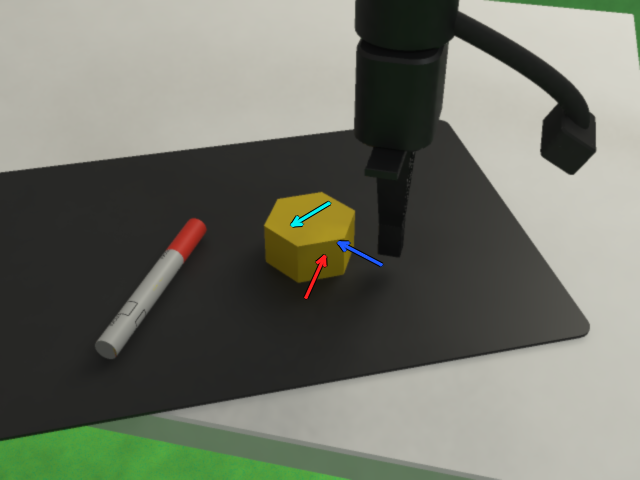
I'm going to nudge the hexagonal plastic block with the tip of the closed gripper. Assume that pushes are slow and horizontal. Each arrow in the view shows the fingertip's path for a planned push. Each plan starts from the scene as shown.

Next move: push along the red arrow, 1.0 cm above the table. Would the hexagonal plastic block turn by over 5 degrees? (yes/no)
yes

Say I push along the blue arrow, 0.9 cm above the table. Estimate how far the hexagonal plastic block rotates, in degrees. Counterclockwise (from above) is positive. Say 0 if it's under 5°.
7
